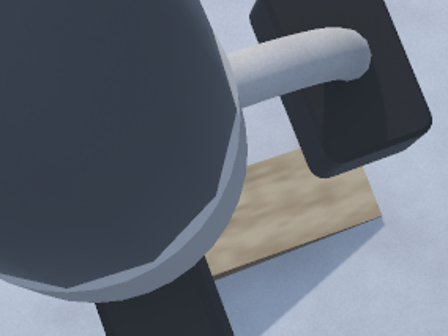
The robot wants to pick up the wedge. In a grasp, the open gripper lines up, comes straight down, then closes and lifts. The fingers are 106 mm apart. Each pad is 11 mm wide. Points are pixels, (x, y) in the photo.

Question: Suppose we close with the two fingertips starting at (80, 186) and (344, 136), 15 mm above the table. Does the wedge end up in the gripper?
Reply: No.
